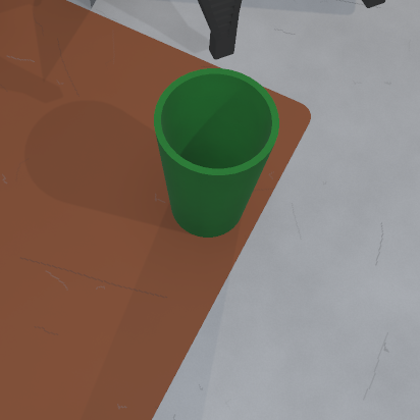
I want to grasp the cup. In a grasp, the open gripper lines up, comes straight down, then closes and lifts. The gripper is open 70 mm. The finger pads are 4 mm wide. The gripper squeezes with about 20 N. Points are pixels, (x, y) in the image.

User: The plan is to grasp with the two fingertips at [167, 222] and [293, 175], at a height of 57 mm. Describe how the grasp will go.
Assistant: It slips out as the fingers close.
